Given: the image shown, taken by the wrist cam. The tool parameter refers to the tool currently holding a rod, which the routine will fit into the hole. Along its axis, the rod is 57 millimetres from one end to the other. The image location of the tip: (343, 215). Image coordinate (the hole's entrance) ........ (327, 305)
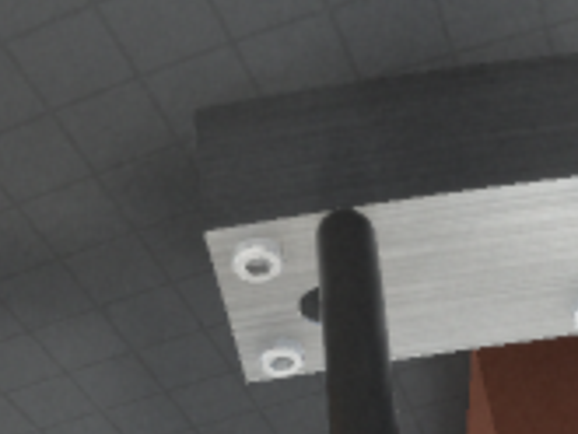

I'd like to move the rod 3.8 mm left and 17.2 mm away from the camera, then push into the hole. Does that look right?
No. Swing the rod's rear end 3.7° right and 3.4° towards the camera, pivoting on its tip. Then make that move, and push it straight in.
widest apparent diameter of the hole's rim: 58 px
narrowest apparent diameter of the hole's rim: 37 px
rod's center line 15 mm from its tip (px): (354, 320)
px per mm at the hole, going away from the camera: 5.0
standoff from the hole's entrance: 1.4 mm
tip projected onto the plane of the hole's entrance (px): (341, 207)
